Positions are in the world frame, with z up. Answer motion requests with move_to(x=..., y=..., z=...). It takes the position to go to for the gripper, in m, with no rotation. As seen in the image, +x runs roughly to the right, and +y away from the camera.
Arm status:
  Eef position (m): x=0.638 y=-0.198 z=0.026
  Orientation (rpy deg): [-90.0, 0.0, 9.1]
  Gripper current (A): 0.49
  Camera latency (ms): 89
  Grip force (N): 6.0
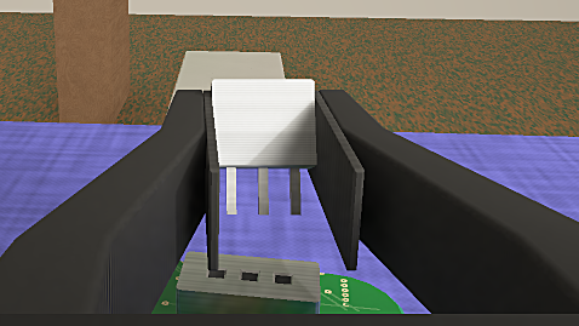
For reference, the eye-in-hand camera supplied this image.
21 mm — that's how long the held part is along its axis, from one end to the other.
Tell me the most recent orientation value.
[-90.0, 0.0, 9.1]
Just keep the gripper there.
move_to(x=0.638, y=-0.198, z=0.026)
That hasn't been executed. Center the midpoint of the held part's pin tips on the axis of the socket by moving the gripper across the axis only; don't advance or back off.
move_to(x=0.636, y=-0.204, z=0.026)
